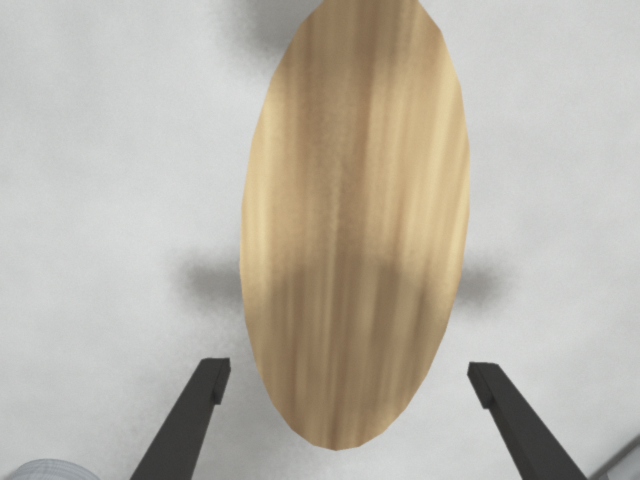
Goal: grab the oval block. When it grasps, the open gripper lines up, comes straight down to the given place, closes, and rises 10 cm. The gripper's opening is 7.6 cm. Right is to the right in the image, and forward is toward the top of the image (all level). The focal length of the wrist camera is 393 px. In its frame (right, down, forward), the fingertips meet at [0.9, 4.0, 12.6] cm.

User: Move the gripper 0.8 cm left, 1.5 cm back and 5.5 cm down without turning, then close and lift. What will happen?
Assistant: A finger hits the oval block on the way in.

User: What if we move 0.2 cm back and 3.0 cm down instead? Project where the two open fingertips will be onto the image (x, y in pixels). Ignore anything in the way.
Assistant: [247, 316] and [441, 319]

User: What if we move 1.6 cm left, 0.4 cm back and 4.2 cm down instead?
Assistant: [215, 303] and [394, 306]

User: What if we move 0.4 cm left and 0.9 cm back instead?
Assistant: [222, 386] and [452, 389]
